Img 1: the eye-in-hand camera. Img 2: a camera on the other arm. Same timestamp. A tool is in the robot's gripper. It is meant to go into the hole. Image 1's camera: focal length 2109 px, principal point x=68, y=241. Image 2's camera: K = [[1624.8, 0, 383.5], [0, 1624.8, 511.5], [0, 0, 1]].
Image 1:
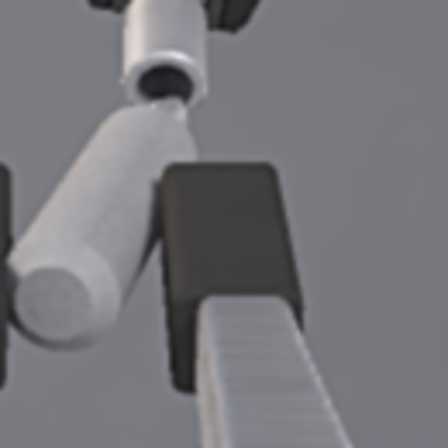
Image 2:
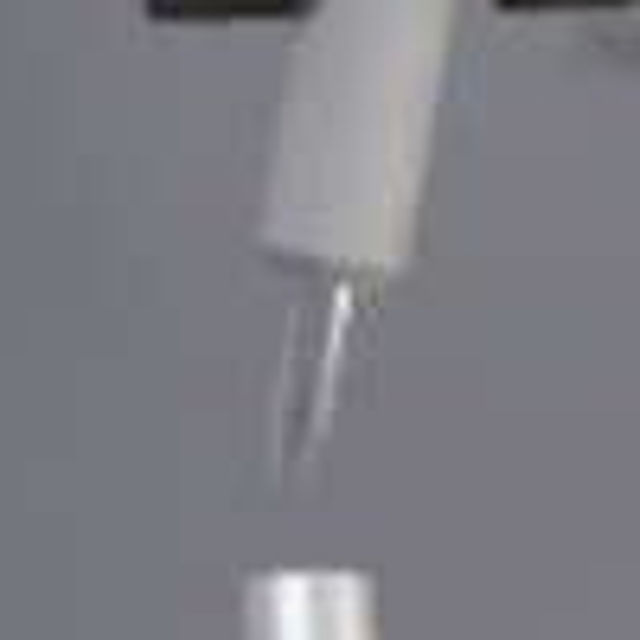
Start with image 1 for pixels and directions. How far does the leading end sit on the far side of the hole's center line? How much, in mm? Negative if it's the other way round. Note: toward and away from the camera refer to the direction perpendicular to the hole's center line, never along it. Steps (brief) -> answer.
Image 1: leading end at x=178, y=101, hole at x=165, y=87
Image 2: leading end at x=285, y=517, hole at x=305, y=577
Let g be the gap along the axis, d the offset away from image 1's camera, and s the offset to the right in image 1
s ≈ 1.5 mm
In image 1 it looks 1.5 mm out along the axis: 0.6 g + 0.8 d = 1.5
In image 2 it looks 4.5 mm out along the axis: 0.99 g - 0.1 d + 0.01 s = 4.5
Solving: g = 4.4 mm, d = -1.4 mm
So: -1.4

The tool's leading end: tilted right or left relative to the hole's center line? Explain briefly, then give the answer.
Leading end at x=178, y=101
50 mm back along its center line: x=78, y=262
If it were straight, that would be at x=178, y=426
The difference has a component of 98.1 px left
At about 10.9 px/mm, that's 98.1 / 10.9 = 9.0 mm
Its rear end leans asin(9.0 / 50) = 10° that way, so its leading end points right
So: right

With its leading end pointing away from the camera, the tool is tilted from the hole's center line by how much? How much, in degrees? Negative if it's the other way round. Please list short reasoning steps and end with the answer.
Leading end at x=178, y=101
50 mm back along its center line: x=78, y=262
If it were straight, that would be at x=178, y=426
The difference has a component of 133.9 px closer to the camera
At about 7.84 px/mm, that's 133.9 / 7.84 = 17.1 mm
Its rear end leans asin(17.1 / 50) = 20° that way, so its leading end points farther from the camera
So: +20
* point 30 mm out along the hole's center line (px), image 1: x=163, y=264
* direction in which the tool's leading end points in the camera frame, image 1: [0.23, -0.35, 0.91]
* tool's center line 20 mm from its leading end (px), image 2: x=332, y=248
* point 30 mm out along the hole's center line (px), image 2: x=284, y=191
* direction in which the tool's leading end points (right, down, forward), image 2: [-0.18, 0.97, 0.17]
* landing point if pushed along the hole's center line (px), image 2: x=288, y=575
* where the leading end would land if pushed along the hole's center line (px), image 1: x=178, y=77
